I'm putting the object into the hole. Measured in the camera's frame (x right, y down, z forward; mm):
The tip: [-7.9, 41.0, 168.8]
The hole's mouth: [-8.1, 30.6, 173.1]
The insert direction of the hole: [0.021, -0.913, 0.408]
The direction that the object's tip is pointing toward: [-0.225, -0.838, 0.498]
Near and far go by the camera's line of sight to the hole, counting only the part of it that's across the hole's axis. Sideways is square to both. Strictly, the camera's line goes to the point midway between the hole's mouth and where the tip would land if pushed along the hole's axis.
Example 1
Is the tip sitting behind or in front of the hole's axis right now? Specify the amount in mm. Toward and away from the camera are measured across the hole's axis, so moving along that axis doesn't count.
0 mm
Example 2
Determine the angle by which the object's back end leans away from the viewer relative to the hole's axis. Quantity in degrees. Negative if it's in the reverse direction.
-7
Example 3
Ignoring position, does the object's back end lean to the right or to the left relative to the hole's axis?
Right
